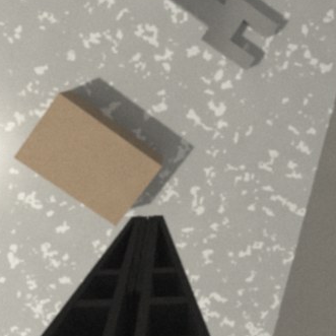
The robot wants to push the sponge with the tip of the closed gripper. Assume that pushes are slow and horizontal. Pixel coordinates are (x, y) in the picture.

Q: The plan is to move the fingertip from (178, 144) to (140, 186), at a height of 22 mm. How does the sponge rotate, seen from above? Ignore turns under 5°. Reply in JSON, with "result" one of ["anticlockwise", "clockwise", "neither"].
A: {"result": "clockwise"}
